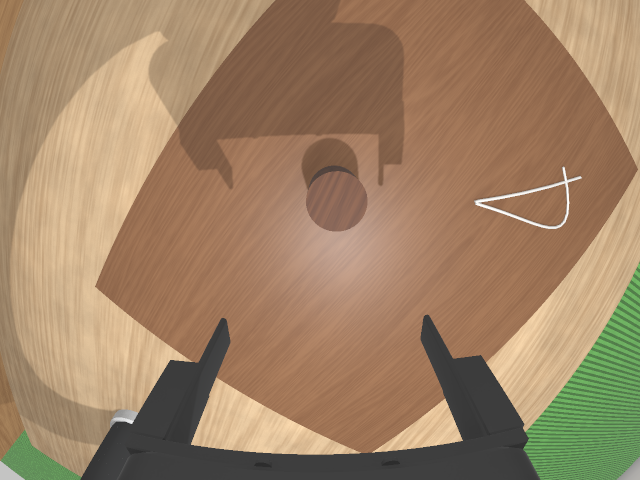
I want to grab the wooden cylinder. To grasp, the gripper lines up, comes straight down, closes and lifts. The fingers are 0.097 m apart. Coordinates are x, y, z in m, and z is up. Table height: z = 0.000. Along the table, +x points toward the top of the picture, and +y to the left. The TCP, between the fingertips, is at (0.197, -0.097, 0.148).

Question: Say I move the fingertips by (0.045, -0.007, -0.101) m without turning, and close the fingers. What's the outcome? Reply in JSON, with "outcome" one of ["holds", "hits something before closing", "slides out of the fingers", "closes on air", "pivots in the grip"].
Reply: {"outcome": "holds"}

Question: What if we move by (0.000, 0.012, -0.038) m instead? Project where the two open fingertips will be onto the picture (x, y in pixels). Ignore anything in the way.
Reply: (226, 295) and (385, 294)

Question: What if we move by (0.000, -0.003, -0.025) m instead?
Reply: (245, 307) and (415, 304)
